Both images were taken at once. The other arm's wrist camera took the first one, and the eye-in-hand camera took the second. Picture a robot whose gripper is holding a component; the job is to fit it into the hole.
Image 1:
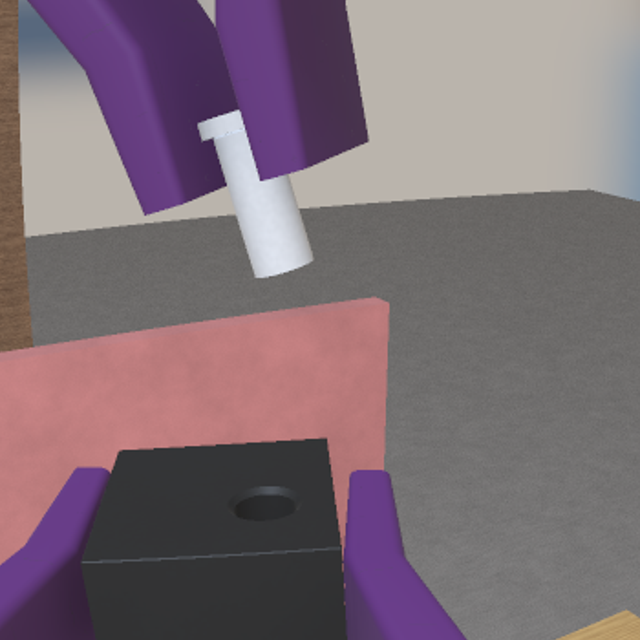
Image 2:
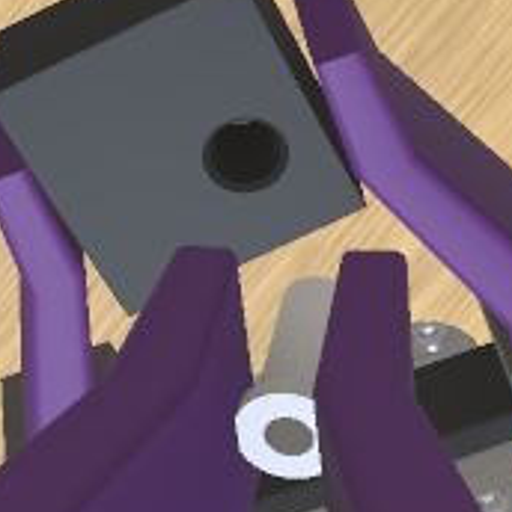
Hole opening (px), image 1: (264, 502)
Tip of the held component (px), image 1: (284, 267)
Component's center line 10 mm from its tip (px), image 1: (258, 182)
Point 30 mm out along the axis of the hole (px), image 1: (246, 265)
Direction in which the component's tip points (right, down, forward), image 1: [0.27, 0.92, 0.28]
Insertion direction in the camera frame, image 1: [0.02, 0.94, 0.35]
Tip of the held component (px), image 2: (318, 306)
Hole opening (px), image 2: (245, 155)
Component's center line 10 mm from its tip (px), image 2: (303, 374)
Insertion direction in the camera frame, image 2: [-0.24, -0.46, 0.86]
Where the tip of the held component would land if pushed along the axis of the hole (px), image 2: (287, 148)
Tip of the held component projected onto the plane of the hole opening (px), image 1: (299, 505)
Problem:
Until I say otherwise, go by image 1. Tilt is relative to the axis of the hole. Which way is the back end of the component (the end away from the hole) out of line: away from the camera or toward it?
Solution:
Away from the camera
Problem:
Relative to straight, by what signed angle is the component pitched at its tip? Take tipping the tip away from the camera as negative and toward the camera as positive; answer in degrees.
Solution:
+5°
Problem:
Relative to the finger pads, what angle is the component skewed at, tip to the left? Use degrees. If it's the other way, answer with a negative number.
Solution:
0
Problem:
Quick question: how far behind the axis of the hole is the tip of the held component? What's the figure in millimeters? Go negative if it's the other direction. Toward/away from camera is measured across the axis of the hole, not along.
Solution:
-1.5
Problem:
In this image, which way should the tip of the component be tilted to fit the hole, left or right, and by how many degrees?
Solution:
Left, 14 degrees
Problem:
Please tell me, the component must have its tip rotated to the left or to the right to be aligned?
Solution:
To the left.
